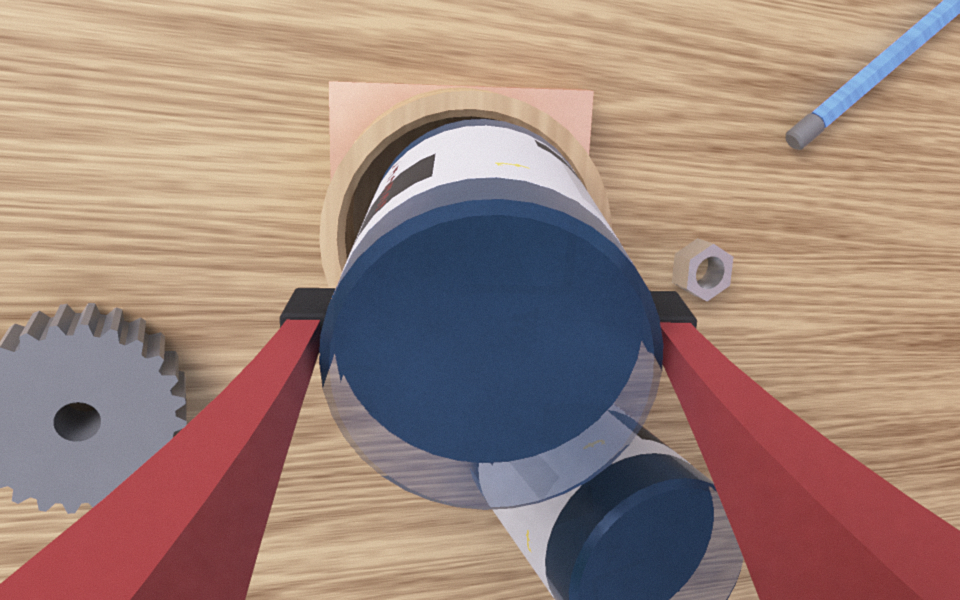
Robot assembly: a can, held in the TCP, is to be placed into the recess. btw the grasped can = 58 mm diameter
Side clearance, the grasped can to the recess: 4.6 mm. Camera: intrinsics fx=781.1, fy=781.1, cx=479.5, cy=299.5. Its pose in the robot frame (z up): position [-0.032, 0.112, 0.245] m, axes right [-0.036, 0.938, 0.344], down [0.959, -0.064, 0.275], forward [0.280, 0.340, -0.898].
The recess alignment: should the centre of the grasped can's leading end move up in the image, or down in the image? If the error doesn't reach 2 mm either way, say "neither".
Down

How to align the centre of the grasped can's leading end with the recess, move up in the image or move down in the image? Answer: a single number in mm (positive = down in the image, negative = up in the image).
4.7

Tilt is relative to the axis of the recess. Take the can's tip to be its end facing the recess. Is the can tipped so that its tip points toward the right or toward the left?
Its tip points toward the right.

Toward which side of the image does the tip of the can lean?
Right

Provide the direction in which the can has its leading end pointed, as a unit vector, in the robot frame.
[-0.09, 0.32, -0.94]

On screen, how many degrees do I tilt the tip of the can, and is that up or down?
5°, down

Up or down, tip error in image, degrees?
Up 5°

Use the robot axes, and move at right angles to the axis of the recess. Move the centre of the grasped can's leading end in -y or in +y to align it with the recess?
-y

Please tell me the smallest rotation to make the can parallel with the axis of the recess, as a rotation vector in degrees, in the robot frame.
[-3, -5, -1]

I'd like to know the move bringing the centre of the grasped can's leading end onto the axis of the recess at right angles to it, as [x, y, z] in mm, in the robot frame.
[4.8, -2.8, -0.7]
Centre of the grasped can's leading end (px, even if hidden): x=480, y=227
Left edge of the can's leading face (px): x=379, y=227
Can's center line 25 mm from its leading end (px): x=482, y=256
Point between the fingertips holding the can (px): x=487, y=305
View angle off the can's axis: 16 degrees

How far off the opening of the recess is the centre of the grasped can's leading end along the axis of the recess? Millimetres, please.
Hard to tell when looking along the axis: probably 0 to 13 mm. A side view would help.
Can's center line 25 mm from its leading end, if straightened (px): x=489, y=247
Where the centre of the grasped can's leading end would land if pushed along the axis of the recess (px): x=479, y=225
